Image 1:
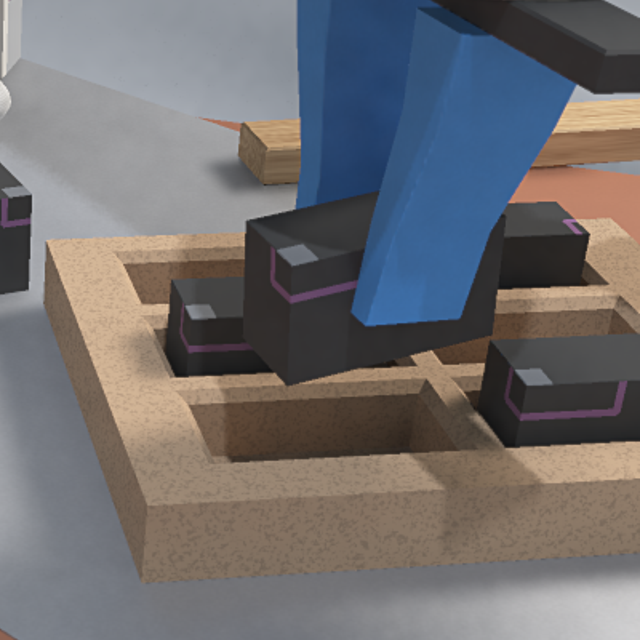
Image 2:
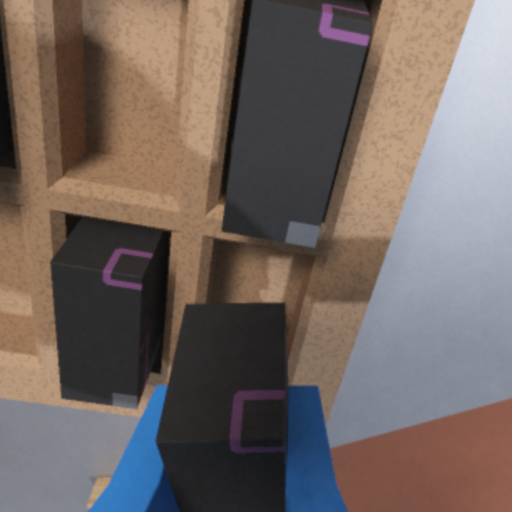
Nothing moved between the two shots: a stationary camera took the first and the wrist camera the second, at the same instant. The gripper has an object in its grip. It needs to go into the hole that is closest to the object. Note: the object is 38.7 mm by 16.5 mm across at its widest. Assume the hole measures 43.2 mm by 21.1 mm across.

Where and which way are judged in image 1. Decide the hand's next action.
Swing the object's back end 3° right and 5° farther from the camera, pivoting on its leading end. Turn it 11° clockwise, as seen from its back end. Shift the object 5 mm left and 2 mm closer to the camera. Then guide it straight in.
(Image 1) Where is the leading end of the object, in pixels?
[366, 337]
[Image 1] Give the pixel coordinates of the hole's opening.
[322, 419]
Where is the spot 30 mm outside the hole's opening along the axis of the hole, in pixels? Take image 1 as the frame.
[343, 265]
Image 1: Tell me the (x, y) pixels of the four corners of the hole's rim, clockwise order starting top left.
[188, 395], [419, 383], [462, 444], [217, 457]
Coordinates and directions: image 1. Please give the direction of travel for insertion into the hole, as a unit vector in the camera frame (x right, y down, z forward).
[-0.01, 0.88, 0.48]
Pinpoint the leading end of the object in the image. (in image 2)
[244, 371]
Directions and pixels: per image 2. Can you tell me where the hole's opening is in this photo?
[249, 329]
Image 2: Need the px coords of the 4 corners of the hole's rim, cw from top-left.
[211, 245], [315, 262], [279, 398], [193, 386]
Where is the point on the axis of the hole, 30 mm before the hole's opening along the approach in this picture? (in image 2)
[229, 460]
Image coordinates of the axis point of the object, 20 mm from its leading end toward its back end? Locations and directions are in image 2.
[234, 484]
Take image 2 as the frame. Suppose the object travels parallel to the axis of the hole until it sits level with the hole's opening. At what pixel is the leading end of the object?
[253, 311]
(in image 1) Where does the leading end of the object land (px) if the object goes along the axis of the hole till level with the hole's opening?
[354, 417]
